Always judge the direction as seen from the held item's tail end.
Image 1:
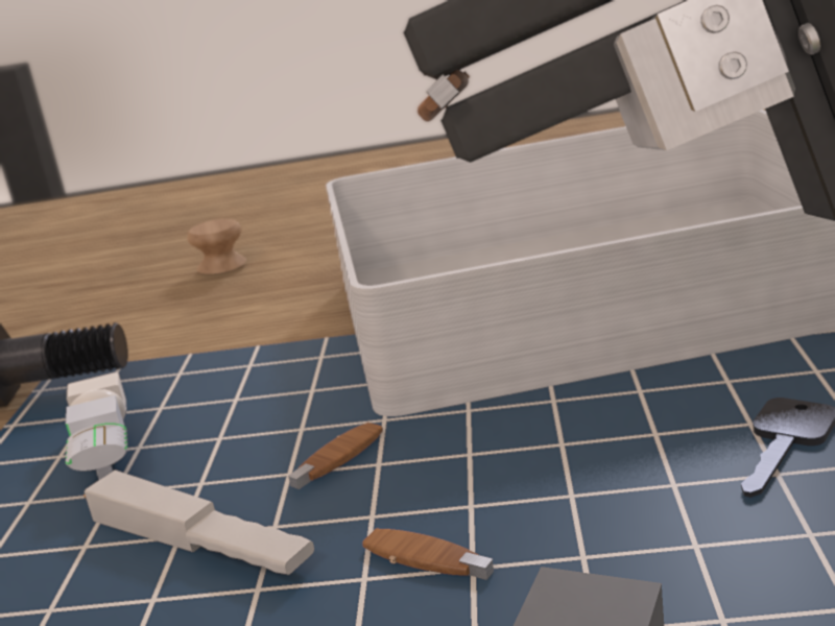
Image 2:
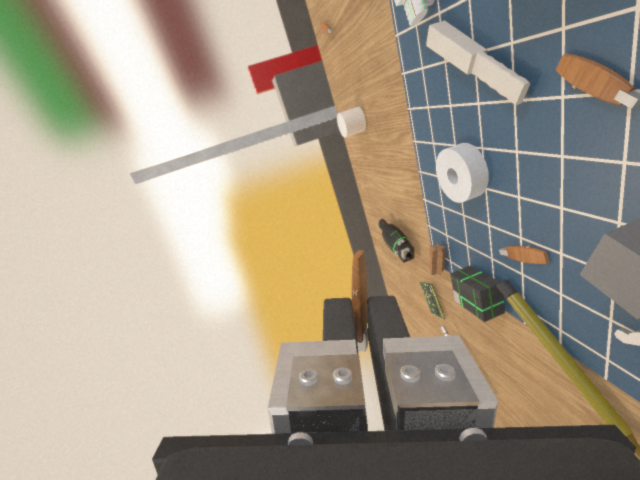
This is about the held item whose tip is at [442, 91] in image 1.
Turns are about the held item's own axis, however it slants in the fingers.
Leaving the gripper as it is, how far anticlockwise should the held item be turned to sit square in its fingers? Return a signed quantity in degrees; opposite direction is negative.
+20

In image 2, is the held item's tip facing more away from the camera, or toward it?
Away

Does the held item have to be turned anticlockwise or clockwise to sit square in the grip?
Anticlockwise
